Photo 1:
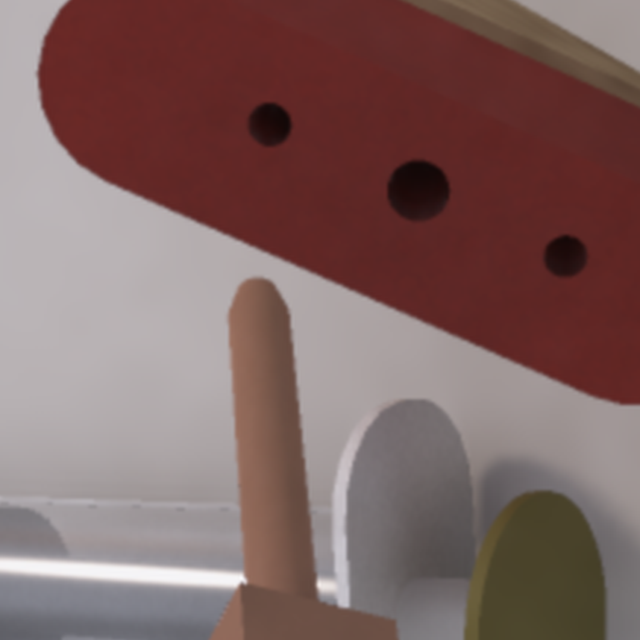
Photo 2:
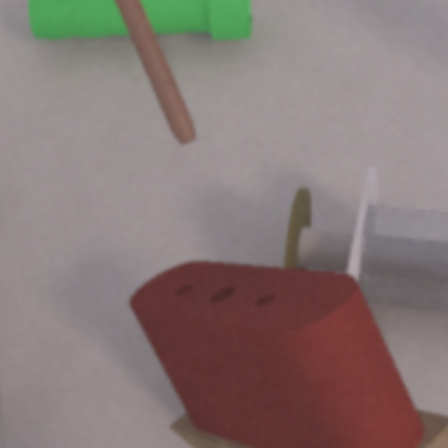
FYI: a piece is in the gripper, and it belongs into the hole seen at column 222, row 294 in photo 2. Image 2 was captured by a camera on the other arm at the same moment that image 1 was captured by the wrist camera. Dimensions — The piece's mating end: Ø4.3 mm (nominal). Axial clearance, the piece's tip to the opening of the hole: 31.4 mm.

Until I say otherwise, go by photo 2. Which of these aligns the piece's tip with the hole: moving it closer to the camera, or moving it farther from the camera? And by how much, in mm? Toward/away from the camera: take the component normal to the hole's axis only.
Farther, 6.3 mm
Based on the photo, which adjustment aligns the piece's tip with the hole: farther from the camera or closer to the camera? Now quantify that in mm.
Farther, 6.3 mm
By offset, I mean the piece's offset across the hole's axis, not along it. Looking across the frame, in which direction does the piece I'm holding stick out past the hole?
To the right.
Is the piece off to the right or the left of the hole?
It's off to the right.
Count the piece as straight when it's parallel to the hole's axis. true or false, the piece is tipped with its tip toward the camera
true
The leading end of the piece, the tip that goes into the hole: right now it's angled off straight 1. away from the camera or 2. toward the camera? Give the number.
2
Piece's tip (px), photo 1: (257, 294)
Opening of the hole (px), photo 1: (418, 190)
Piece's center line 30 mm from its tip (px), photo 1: (282, 594)
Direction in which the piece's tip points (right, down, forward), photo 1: [-0.05, -0.68, 0.73]
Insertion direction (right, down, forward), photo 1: [0.13, -0.42, 0.90]
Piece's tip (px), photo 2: (188, 141)
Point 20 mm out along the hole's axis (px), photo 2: (177, 205)
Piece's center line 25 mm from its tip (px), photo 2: (133, 15)
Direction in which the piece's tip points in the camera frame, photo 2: [0.40, 0.91, -0.08]
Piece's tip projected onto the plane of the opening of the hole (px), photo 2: (261, 289)
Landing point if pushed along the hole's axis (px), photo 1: (307, 180)
